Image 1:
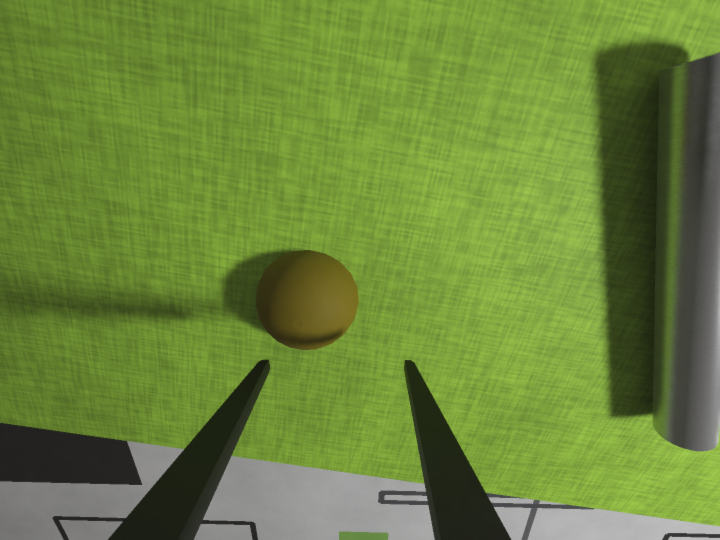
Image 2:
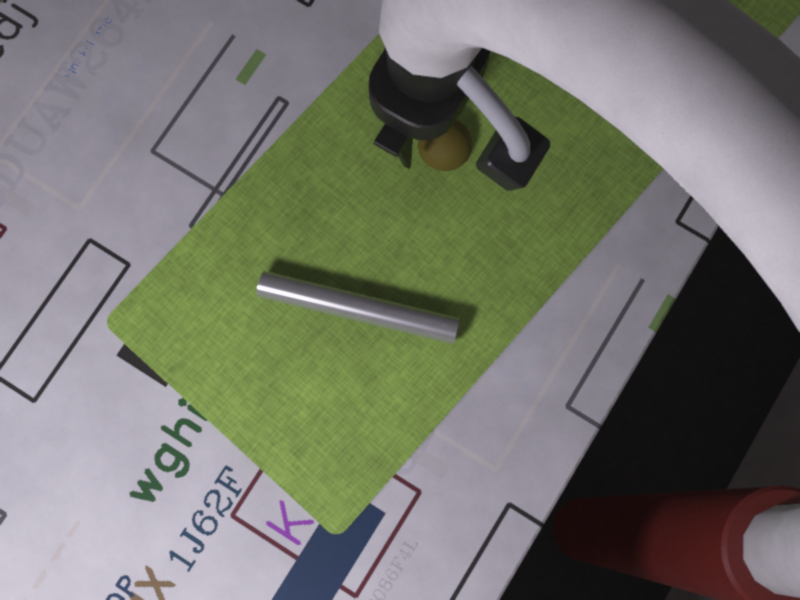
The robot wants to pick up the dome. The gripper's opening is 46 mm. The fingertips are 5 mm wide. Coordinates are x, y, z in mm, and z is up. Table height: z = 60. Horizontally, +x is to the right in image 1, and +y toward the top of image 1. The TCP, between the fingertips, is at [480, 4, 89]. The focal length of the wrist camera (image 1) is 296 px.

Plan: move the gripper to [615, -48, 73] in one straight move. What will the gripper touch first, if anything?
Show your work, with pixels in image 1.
Path of the gripper's tip: [336, 364] to [646, 441]
Height above the table: 29 mm to 13 mm
After 126 mm, a finger hits the steel rod at [675, 430].
Answer: The steel rod

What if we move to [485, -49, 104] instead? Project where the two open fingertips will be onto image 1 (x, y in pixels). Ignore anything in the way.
[287, 516] and [417, 518]

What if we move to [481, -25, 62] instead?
[296, 378] and [396, 379]

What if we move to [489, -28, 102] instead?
[295, 465] and [431, 467]
